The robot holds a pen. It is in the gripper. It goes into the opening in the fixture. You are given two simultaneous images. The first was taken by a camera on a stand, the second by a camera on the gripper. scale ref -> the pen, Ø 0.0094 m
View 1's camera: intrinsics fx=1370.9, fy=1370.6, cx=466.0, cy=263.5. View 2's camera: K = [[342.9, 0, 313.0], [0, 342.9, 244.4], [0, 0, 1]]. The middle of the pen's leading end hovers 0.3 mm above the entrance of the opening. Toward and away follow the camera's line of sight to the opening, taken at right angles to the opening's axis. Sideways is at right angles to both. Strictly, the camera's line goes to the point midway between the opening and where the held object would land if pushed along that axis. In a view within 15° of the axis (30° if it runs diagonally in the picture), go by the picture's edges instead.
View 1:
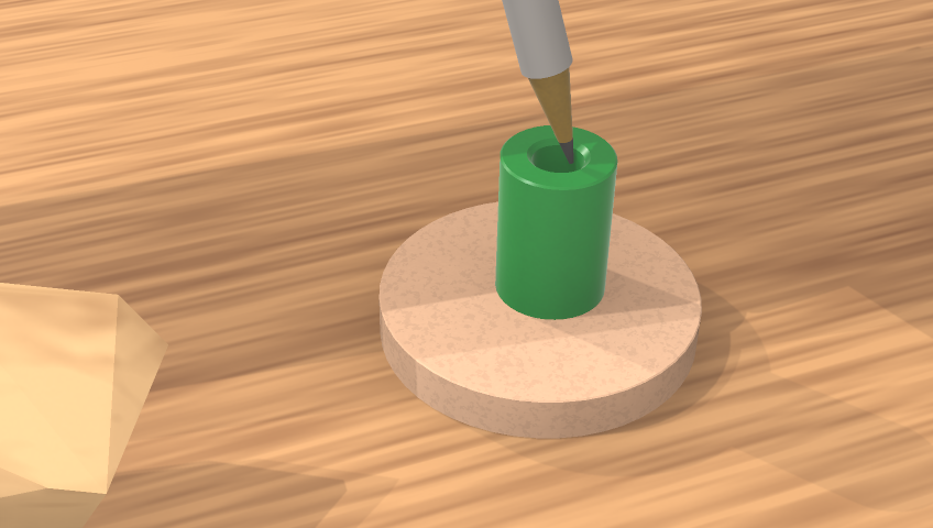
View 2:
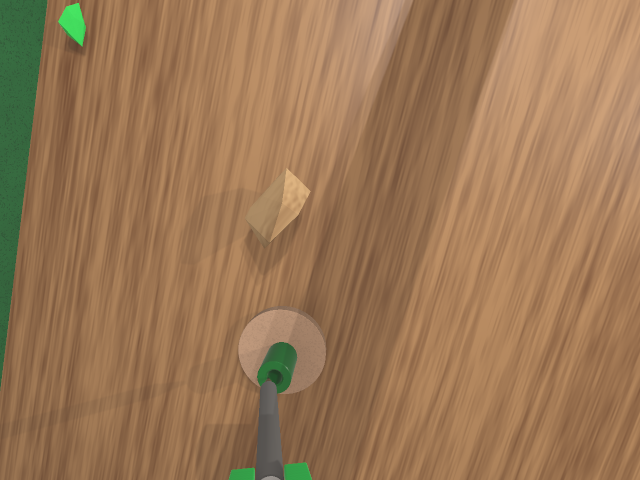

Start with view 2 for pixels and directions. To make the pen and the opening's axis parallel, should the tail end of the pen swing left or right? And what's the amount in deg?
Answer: Left, 7°
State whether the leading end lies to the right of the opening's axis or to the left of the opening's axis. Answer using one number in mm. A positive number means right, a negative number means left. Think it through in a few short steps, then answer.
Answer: Leading end at [268, 378], opening at [274, 377]
Gap along the axis ≈ 0.3 mm
Pushed straight in, it lands at [268, 377]
Its miss has a component of 5.3 px left
Scale that way ≈ 1.57 px/mm
Offset = 5.3 / 1.57 = 3.4 mm
Answer: -3.4
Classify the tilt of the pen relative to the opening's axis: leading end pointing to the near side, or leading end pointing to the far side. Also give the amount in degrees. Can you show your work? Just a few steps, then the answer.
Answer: Leading end at [268, 378]
50 mm back along its center line: [268, 410]
If it were straight, that would be at [247, 429]
The difference has a component of 22.9 px to the near side
At about 1.86 px/mm, that's 22.9 / 1.86 = 12.3 mm
Its tail end leans asin(12.3 / 50) = 14° that way, so its leading end points to the far side
Answer: Far side, 14°
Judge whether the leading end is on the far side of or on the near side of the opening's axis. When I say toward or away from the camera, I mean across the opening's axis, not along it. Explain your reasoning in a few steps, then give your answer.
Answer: View 2: leading end at [268, 378], opening at [274, 377]
View 1: leading end at [571, 162], opening at [558, 155]
Let g be the gap along the axis, d the offset away from view 2's camera, and s the offset to the right in view 2
s ≈ -3.4 mm
In view 2 it looks 1.3 mm out along the axis: 0.5 g + 0.87 d + 0.01 s = 1.3
In view 1 it looks -1.2 mm out along the axis: 0.84 g + 0.18 d + 0.51 s = -1.2
Solving: g = 0.4 mm, d = 1.3 mm
Answer: Far side
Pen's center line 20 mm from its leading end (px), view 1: [547, 67]
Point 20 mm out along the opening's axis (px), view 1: [565, 60]
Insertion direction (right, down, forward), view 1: [-0.02, 0.79, 0.61]
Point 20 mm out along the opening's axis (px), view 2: [267, 395]
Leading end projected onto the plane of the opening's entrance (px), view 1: [571, 163]
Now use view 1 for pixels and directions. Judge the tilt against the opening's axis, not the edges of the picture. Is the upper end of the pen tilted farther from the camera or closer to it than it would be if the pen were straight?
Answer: farther
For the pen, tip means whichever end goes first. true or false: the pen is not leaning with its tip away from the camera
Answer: true
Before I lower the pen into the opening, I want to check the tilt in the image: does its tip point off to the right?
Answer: Yes
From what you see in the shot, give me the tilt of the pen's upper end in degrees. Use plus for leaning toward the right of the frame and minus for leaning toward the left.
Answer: -16°
